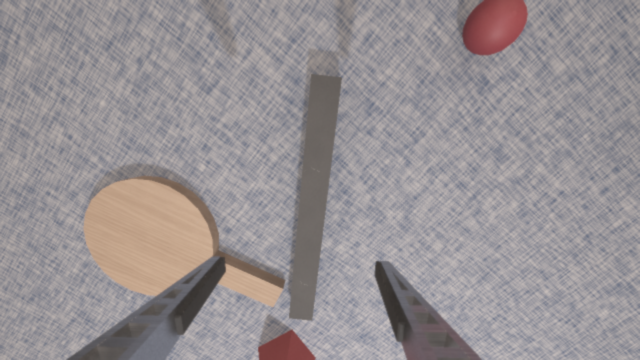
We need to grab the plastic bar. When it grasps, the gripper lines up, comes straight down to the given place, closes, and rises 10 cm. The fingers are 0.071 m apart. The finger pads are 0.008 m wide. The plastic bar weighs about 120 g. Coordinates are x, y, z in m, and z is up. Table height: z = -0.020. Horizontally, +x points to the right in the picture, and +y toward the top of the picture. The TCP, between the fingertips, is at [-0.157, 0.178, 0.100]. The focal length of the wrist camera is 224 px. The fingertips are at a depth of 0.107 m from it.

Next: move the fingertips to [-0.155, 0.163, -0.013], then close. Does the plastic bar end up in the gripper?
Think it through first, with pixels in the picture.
Open fingertips: [278, 208] and [350, 210]
Their height above the table: 0.007 m
Way in: clear.
The fingers overlap it by 0.017 m from their tips.
Width at the pads: 0.024 m
Once gripped, the pads press on it about 5° from head-on.
Weight: about 120 g
Center of mass: [312, 209], 0.002 m horizontally from the middle of where it's gripped
The pads can hold that.
Answer: Yes

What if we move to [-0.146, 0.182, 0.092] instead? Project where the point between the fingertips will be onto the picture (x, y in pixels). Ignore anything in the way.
[322, 249]

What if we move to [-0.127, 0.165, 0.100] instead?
[361, 290]

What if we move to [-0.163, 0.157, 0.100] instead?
[288, 302]

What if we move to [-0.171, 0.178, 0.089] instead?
[276, 253]

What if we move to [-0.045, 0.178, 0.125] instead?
[604, 311]

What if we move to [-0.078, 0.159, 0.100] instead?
[461, 301]

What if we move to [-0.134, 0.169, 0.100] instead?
[347, 283]

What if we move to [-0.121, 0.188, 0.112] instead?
[383, 263]
